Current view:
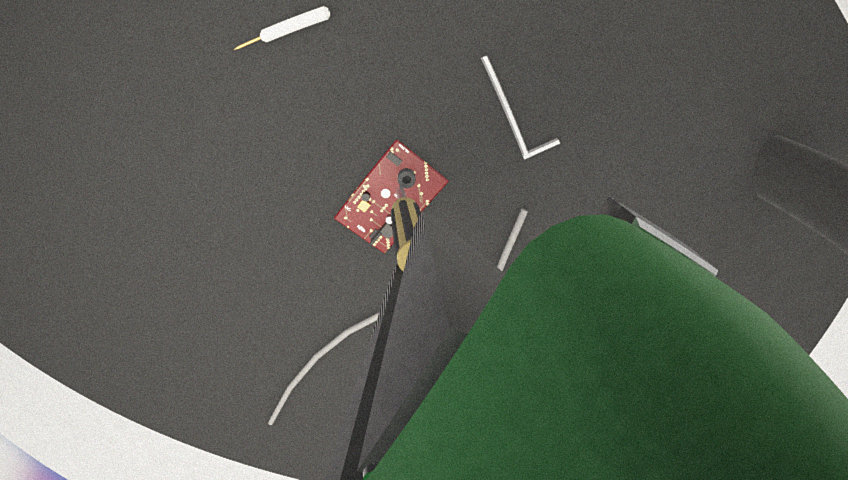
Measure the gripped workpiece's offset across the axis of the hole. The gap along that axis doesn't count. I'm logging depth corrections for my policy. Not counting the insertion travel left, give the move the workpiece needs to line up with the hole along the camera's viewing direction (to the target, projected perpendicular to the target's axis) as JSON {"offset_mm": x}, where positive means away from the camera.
{"offset_mm": -4}
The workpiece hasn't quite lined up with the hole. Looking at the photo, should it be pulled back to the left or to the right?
It should be pulled back to the right.
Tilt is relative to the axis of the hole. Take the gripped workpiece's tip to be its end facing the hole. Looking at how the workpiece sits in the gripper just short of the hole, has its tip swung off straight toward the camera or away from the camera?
Its tip has swung 5° away from the camera.
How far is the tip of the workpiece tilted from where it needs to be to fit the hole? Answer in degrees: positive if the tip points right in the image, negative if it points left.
-3°
